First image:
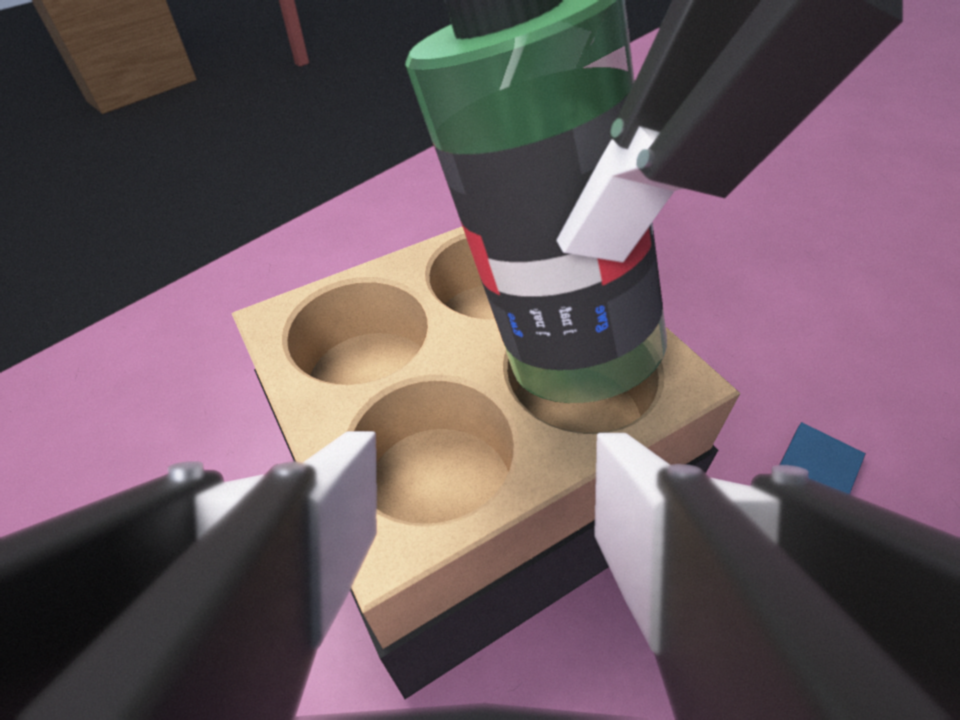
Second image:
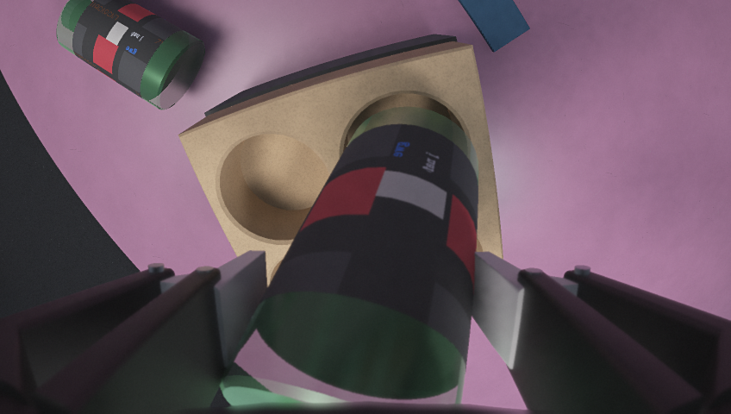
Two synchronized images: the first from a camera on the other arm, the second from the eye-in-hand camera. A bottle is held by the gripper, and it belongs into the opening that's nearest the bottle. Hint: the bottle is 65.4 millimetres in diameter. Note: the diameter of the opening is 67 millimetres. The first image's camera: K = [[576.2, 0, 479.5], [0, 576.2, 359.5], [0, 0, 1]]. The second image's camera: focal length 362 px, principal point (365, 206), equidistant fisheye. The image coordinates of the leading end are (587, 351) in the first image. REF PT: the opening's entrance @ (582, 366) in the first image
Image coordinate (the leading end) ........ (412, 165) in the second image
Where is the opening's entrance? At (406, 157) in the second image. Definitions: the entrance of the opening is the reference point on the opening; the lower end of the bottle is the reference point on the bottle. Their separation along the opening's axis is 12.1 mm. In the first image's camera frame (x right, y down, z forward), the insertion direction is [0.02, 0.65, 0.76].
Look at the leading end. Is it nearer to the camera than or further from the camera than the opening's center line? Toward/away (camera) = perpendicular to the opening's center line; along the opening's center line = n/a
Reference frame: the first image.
Nearer
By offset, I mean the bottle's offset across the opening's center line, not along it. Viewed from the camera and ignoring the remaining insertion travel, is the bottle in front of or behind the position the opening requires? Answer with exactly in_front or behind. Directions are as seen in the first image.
in_front
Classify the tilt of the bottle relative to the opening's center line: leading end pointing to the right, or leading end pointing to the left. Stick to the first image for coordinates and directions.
Right
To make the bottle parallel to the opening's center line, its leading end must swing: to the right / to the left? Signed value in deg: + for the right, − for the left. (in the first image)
-18
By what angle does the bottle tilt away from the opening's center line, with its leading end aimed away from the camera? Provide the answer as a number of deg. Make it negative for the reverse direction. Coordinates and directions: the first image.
-6
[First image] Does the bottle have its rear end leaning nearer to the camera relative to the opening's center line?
No
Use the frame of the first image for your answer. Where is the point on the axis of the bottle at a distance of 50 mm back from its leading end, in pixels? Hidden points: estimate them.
(563, 250)
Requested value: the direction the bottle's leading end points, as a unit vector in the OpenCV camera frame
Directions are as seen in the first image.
[0.29, 0.74, 0.60]
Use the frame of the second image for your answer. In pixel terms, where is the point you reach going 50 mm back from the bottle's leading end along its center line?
(392, 235)
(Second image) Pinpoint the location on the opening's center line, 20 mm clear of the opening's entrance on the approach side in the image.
(410, 171)
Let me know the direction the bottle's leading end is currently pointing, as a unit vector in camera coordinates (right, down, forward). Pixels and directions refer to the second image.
[0.25, -0.63, 0.73]
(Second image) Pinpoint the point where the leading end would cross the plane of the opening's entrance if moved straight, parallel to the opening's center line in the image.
(409, 157)
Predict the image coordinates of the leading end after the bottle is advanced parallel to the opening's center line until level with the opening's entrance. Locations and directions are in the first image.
(584, 369)
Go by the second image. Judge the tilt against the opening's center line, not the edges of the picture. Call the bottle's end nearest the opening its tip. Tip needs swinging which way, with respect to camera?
Away from the camera.
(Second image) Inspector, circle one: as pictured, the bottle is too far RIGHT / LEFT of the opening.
Right
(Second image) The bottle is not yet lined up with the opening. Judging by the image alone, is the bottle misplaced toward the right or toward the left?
Toward the right
